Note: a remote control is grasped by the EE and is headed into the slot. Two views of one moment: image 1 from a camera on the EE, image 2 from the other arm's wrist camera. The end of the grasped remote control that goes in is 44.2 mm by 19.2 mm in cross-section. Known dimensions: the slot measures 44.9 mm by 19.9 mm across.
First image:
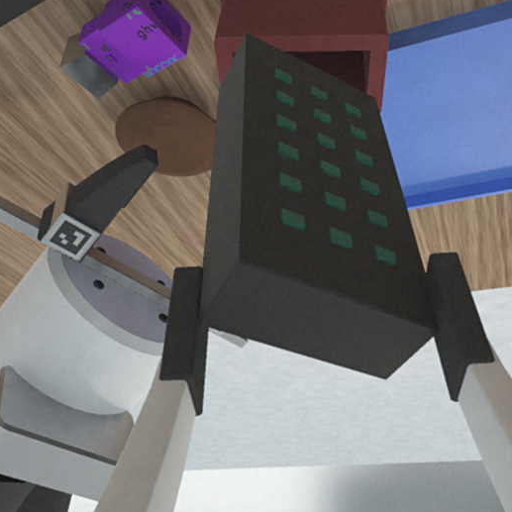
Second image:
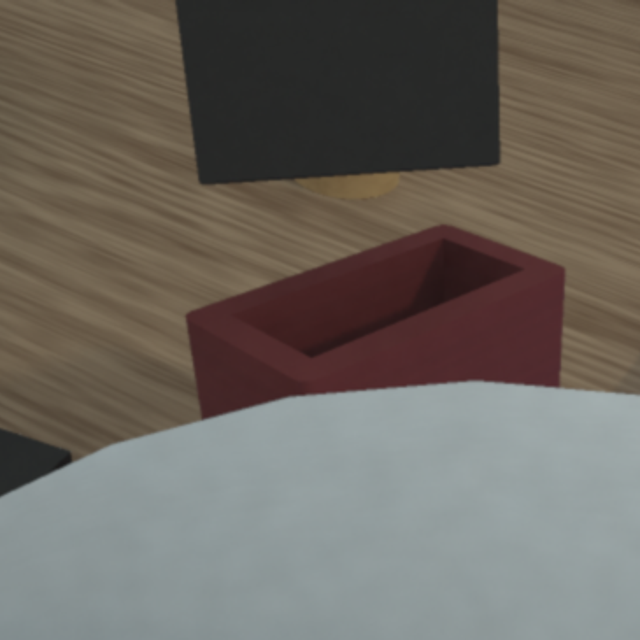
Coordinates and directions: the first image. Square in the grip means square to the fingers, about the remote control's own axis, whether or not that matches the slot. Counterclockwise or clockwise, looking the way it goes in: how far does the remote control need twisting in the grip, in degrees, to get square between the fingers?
counterclockwise, 30 degrees

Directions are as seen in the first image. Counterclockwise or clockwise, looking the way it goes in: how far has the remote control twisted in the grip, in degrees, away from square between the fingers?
clockwise, 30 degrees

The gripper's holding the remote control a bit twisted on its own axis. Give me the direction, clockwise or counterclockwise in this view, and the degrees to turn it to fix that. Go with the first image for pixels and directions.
Counterclockwise, 30°

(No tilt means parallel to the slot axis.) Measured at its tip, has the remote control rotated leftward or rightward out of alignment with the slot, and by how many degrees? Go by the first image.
Leftward, 4°

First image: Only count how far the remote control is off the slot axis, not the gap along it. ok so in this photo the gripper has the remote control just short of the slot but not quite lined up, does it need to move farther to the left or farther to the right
farther to the right

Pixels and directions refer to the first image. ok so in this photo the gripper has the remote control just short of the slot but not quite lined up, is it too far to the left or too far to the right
too far to the left

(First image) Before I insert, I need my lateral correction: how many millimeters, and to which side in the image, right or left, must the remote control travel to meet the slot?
1 mm, right

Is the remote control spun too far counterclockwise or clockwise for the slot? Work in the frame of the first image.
Clockwise

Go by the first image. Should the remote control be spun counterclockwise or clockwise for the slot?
Counterclockwise

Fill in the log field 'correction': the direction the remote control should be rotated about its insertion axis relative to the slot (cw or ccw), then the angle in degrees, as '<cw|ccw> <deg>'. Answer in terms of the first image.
ccw 30

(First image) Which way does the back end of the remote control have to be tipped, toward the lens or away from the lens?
Away from the lens

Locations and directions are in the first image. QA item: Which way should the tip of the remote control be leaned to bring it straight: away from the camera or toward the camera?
The tip should be leaned 7° toward the camera.

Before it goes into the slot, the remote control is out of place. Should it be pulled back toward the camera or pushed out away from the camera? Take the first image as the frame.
Pushed out

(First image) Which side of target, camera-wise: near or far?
Near.
